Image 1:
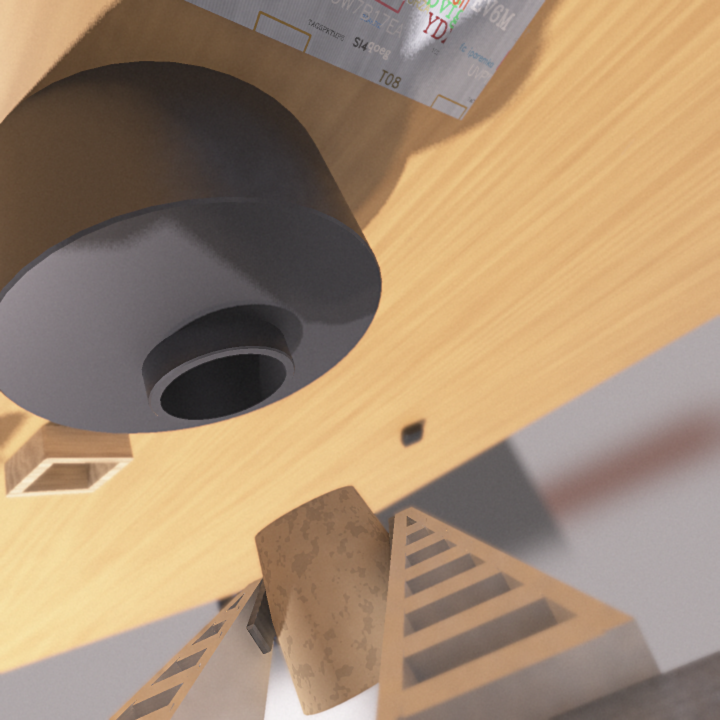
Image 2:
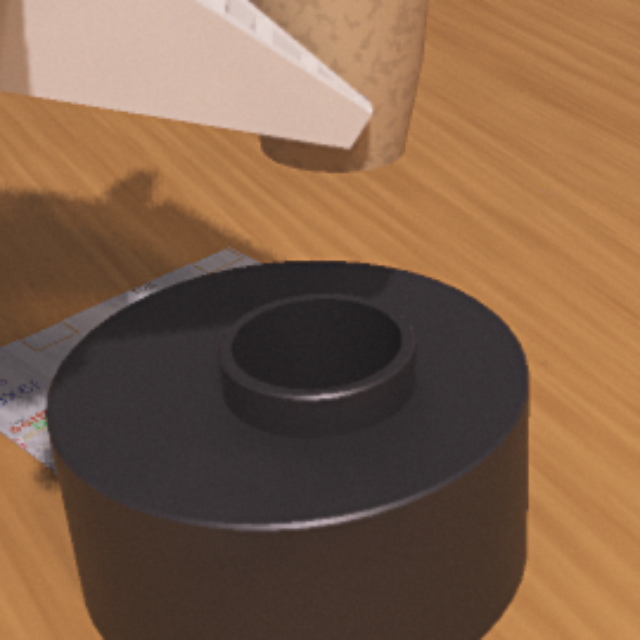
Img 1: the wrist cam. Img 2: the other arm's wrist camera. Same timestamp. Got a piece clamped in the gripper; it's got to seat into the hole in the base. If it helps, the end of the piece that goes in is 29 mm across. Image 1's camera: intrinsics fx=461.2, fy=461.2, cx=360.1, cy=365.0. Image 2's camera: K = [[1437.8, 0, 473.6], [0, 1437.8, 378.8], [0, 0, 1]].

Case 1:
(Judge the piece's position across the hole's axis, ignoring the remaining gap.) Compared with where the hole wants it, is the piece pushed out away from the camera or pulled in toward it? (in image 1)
Pushed out
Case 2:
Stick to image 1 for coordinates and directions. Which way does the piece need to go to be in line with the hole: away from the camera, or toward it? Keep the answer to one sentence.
It needs to go toward the camera.
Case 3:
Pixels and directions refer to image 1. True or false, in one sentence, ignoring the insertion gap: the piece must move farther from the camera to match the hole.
False, it must not move farther from the camera.
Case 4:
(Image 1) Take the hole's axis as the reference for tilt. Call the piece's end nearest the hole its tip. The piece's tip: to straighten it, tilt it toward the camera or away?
Away, by 2°.
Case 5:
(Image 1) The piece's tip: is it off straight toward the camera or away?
Toward, by 2°.
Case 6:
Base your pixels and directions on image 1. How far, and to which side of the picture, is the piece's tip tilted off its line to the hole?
6° to the left
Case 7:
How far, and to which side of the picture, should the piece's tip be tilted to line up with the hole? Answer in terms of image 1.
6° to the right
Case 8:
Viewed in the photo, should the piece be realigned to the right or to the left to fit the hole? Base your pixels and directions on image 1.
Left
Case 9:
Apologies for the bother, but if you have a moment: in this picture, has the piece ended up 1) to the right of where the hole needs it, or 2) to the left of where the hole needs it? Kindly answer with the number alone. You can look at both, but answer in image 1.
1
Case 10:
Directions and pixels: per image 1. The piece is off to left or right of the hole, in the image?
Right
